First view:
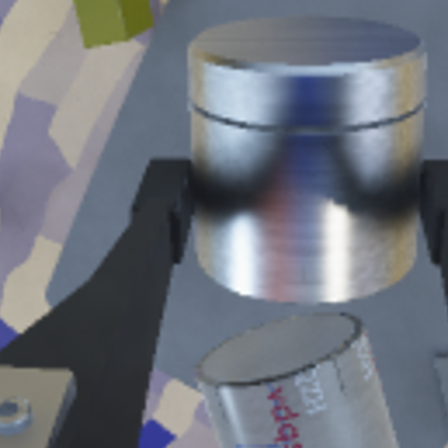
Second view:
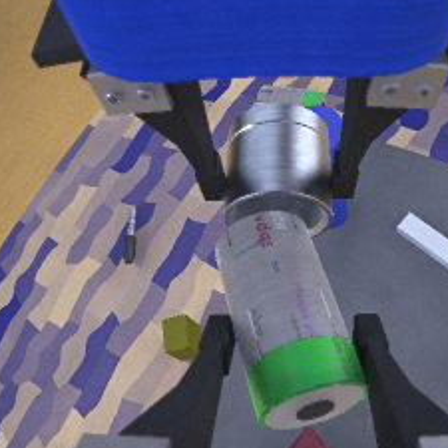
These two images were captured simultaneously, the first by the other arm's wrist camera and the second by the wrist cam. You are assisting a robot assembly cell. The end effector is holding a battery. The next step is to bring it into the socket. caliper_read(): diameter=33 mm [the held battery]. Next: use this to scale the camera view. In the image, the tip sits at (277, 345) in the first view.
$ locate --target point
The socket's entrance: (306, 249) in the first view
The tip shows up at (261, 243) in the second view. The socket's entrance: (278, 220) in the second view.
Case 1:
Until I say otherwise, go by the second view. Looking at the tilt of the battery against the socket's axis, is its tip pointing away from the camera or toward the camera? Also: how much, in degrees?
13.8 degrees away

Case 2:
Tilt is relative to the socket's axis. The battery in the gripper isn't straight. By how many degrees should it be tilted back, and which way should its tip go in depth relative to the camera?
13.8°, tip toward the camera

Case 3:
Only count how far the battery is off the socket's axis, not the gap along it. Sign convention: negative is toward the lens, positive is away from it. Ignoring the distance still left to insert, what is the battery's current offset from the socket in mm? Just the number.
-10.6

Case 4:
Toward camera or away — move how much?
10.6 mm away from the camera.

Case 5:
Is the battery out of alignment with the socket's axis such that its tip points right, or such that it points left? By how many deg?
15.4 degrees left

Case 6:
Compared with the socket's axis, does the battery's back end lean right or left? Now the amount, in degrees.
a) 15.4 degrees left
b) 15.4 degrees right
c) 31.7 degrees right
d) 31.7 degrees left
b
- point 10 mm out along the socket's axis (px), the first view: (306, 295)
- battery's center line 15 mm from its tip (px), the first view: (299, 415)
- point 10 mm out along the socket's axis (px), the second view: (278, 244)
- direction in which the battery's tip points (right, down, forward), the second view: [-0.27, -0.82, 0.51]
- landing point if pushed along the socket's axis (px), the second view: (262, 206)
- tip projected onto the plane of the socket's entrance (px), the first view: (276, 277)
